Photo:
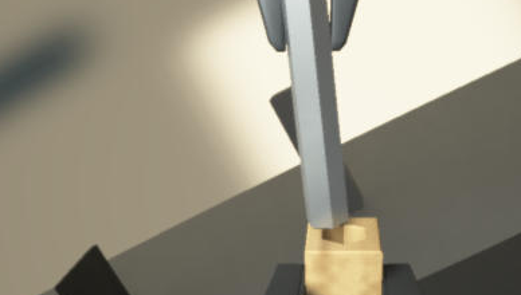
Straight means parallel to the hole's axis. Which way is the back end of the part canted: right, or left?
It's canted left.

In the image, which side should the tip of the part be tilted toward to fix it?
Left

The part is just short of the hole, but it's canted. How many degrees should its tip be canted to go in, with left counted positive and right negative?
+5.3°

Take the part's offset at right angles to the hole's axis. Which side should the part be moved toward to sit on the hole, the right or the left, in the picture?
right

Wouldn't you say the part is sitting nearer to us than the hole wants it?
No

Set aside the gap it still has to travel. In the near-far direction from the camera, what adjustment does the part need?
Move it nearer the camera.

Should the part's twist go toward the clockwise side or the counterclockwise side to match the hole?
clockwise
